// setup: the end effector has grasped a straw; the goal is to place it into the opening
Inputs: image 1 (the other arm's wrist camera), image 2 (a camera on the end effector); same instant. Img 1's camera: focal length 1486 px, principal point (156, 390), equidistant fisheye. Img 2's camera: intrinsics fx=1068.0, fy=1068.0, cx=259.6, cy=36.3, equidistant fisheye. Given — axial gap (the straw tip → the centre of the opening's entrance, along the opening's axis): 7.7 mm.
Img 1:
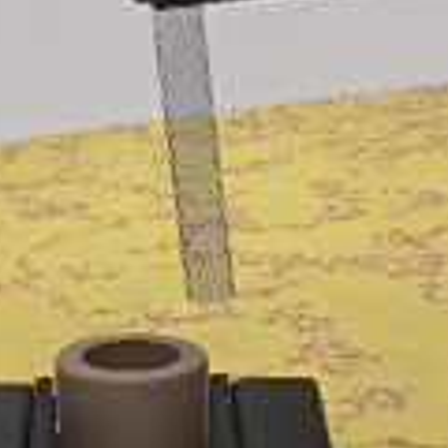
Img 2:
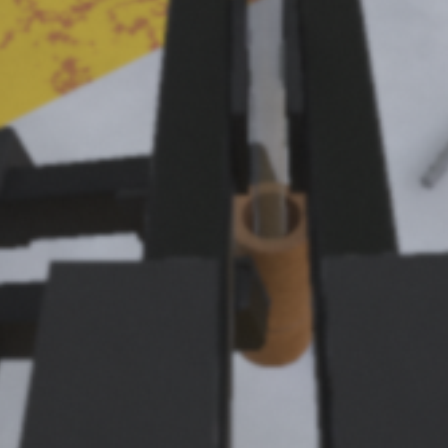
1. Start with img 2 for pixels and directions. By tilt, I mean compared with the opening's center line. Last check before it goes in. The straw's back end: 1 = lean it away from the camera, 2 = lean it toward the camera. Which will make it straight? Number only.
2
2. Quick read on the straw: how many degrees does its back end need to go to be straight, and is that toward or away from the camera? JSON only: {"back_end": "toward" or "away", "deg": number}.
{"back_end": "toward", "deg": 6}
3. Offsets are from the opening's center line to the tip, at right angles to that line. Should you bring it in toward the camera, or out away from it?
Out away from it
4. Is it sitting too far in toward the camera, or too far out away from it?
Too far in toward the camera
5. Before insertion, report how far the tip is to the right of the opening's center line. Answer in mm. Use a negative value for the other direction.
0
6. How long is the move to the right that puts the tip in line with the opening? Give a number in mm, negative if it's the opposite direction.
0
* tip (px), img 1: (211, 295)
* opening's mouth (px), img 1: (131, 355)
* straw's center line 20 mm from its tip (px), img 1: (192, 143)
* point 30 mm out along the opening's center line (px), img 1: (127, 124)
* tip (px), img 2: (270, 231)
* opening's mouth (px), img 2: (271, 215)
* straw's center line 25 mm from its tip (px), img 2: (267, 140)
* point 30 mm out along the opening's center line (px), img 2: (270, 120)
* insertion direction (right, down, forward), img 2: [0.01, 0.74, 0.67]
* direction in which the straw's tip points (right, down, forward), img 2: [0.02, 0.81, 0.58]
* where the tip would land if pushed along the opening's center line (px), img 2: (270, 253)
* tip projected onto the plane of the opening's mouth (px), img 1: (211, 352)
